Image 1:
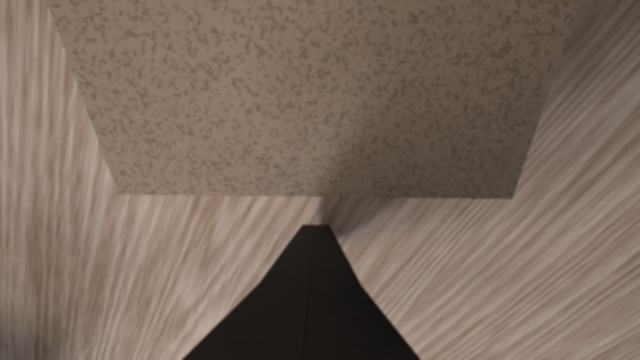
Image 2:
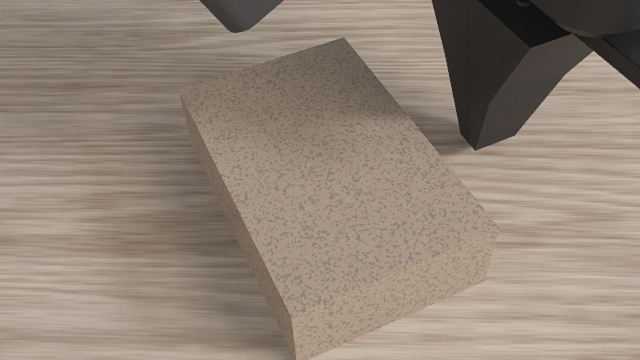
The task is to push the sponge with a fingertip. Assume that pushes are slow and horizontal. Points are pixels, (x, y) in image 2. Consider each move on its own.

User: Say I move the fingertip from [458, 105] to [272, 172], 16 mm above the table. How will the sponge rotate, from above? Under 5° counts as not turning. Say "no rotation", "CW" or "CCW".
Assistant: CCW

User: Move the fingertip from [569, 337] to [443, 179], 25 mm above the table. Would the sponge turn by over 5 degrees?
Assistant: Yes

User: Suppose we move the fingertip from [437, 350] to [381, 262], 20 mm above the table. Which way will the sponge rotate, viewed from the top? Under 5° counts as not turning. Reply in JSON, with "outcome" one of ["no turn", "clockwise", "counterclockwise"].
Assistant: {"outcome": "no turn"}

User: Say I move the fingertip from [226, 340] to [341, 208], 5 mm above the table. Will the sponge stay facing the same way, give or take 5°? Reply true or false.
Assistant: false

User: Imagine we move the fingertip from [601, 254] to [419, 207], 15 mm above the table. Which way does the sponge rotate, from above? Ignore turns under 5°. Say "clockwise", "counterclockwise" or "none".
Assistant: clockwise

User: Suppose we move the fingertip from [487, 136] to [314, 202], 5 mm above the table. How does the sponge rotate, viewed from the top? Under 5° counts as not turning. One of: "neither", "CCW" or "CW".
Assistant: neither

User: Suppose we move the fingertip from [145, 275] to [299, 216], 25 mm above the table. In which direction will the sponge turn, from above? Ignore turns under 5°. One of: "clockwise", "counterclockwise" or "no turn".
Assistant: counterclockwise

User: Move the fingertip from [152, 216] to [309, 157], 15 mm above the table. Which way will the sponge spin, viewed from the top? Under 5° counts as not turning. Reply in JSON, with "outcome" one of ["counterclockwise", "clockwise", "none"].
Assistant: {"outcome": "clockwise"}

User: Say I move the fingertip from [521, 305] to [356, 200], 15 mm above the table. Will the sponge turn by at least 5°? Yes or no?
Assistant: No

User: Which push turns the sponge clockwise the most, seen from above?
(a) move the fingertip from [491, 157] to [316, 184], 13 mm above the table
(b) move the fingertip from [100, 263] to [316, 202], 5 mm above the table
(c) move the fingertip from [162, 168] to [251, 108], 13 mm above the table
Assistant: (c)
